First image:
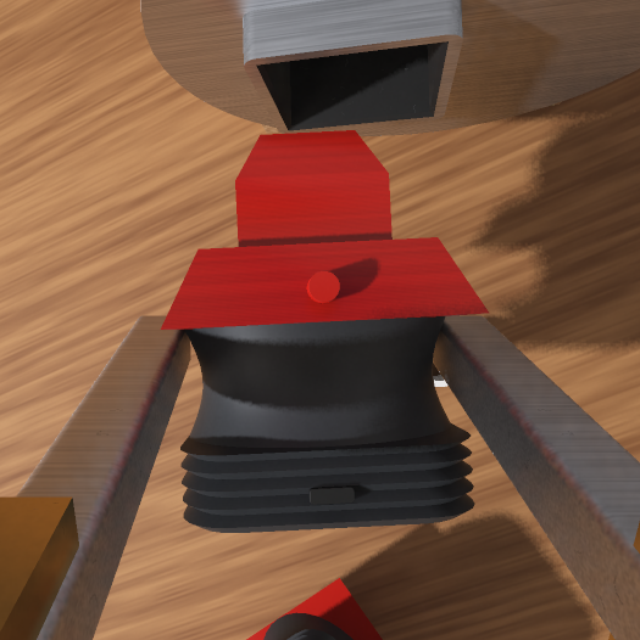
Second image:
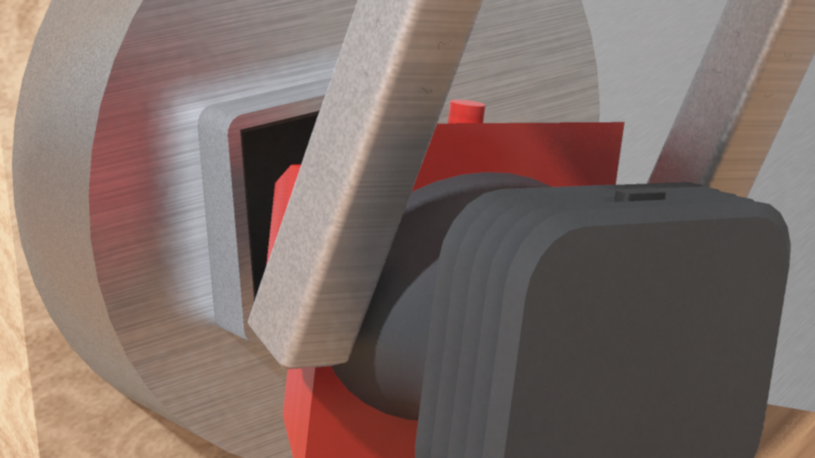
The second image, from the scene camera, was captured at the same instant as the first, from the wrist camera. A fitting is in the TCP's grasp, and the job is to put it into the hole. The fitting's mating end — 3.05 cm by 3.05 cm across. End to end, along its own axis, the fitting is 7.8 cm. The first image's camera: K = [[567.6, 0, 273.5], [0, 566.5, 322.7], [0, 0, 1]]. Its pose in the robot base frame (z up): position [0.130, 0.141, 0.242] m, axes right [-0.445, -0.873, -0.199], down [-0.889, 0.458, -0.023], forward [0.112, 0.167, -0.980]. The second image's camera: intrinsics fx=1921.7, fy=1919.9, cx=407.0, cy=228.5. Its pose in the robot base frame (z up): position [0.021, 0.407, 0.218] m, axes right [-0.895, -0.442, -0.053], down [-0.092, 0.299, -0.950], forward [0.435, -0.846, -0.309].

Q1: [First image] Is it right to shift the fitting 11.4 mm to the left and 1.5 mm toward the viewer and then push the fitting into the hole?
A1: No. That move goes the wrong way. Turn the fitting 12 deg anticlockwise, as seen from its tail end. Shift the fitting 11.4 mm to the right and 1.5 mm toward the viewer. Then push it straight in.
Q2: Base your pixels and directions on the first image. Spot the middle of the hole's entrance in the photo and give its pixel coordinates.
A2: (354, 93)
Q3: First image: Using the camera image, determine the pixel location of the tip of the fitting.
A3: (305, 147)
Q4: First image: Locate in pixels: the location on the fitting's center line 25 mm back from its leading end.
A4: (310, 258)
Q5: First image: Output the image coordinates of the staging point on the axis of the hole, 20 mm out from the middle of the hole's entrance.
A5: (357, 183)
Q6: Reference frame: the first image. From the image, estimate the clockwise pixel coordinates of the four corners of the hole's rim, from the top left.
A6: (262, 67), (442, 44), (429, 115), (291, 129)
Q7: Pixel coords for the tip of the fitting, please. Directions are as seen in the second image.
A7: (316, 238)
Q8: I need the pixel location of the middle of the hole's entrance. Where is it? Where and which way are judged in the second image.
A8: (333, 207)
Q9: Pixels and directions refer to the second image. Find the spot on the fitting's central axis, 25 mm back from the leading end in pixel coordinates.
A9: (410, 274)
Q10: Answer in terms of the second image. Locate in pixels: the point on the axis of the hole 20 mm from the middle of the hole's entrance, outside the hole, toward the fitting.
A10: (402, 231)
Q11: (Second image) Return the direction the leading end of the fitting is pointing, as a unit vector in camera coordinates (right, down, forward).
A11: [-0.63, -0.23, 0.74]
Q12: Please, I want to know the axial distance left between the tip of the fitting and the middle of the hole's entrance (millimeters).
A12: 10.8
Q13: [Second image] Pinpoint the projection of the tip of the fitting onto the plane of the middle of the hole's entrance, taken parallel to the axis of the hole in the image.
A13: (280, 224)
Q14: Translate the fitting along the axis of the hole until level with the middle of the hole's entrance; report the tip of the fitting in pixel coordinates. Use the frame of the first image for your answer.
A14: (303, 100)
